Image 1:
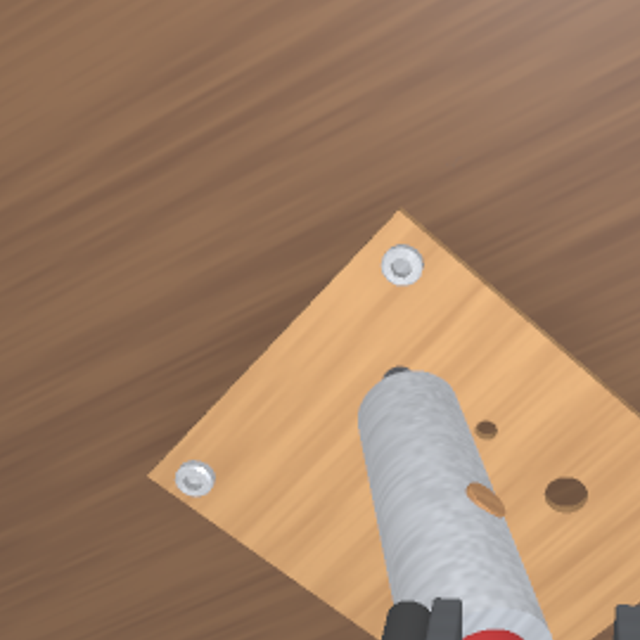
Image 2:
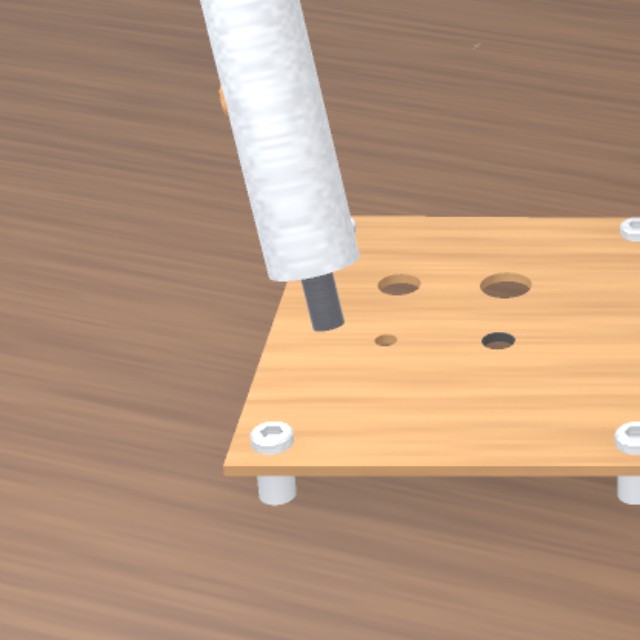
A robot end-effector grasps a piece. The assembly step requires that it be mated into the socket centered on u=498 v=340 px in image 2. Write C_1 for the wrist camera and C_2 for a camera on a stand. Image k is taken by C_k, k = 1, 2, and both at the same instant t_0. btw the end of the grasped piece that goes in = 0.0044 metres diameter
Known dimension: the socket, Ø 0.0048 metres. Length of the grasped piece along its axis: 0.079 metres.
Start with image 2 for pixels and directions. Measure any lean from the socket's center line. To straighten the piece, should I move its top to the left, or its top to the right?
Top to the right

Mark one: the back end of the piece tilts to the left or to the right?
left

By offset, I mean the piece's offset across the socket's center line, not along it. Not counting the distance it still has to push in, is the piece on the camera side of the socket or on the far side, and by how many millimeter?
On the camera side, 15 mm.

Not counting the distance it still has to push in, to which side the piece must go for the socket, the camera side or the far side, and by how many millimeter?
To the far side, 15 mm.

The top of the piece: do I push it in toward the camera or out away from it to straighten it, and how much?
In toward the camera, 15 degrees

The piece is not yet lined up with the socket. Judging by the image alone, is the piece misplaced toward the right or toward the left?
Toward the left

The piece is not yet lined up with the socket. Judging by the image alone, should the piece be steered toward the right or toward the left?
Toward the right
